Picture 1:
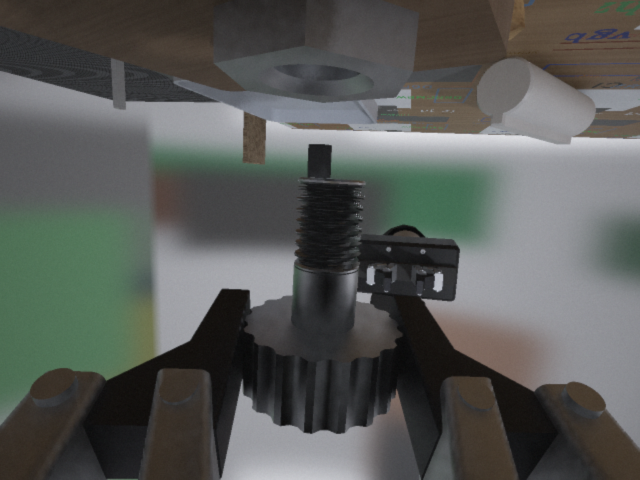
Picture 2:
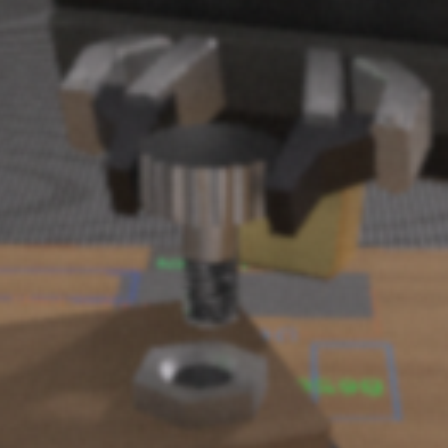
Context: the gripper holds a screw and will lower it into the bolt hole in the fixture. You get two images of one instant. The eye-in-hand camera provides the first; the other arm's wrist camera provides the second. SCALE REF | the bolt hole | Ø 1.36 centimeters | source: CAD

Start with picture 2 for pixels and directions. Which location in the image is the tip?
[211, 317]
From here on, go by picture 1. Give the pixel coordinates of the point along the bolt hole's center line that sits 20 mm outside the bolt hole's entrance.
[309, 212]
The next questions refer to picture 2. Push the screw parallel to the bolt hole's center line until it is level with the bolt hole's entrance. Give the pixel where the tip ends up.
[212, 378]
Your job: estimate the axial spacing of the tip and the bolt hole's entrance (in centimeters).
1.44
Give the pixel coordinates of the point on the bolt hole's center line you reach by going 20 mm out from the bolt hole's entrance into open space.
[199, 285]
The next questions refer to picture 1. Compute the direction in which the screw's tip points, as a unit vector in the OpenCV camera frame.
[0.06, -0.98, -0.18]
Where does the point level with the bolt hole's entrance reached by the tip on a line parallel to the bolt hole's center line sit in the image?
[338, 89]
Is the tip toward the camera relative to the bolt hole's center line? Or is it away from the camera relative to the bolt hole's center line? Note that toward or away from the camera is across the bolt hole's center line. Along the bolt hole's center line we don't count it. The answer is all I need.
away
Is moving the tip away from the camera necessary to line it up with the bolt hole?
no
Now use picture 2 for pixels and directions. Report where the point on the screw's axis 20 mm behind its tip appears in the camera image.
[210, 228]
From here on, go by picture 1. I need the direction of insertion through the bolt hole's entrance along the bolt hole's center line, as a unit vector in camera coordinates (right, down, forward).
[0.06, -0.98, -0.19]
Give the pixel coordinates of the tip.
[332, 178]
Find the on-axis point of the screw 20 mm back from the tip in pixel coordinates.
[324, 290]
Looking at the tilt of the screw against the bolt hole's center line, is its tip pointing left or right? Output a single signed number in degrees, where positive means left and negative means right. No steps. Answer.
0
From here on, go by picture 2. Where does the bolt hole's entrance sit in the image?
[201, 369]
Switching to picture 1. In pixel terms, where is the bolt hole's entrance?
[316, 82]
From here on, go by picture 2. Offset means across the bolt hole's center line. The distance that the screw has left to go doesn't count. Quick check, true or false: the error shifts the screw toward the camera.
True
